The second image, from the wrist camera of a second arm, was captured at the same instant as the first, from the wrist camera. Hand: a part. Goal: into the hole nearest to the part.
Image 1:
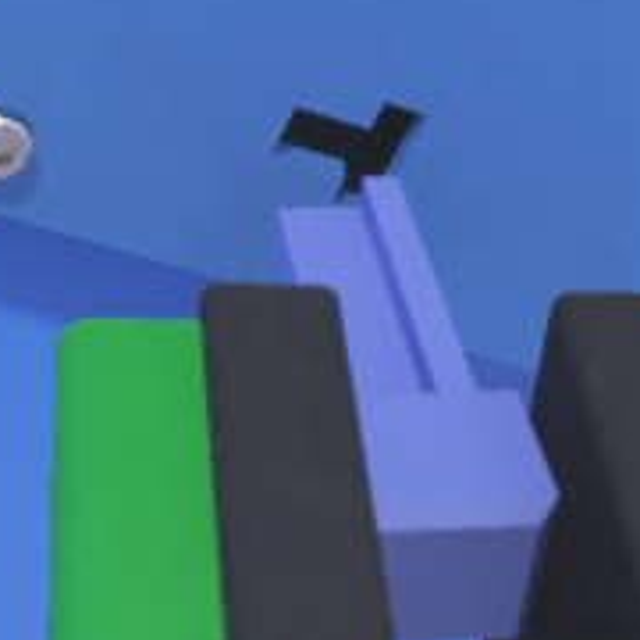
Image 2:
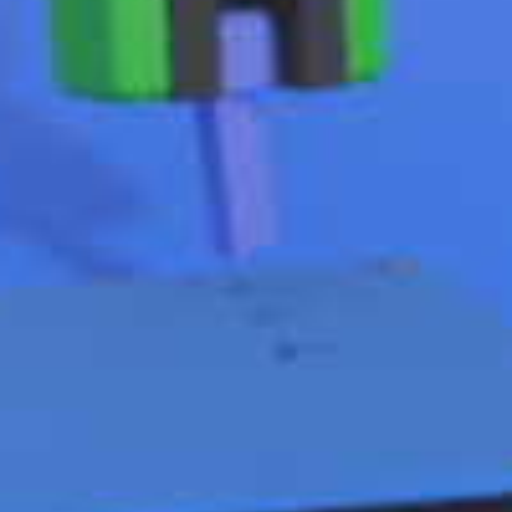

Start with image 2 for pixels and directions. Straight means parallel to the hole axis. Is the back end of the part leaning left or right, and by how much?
Left, 5.1°
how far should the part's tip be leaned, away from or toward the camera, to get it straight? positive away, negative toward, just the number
-1.8°
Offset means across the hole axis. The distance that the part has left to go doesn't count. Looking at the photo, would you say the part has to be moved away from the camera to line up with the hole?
No
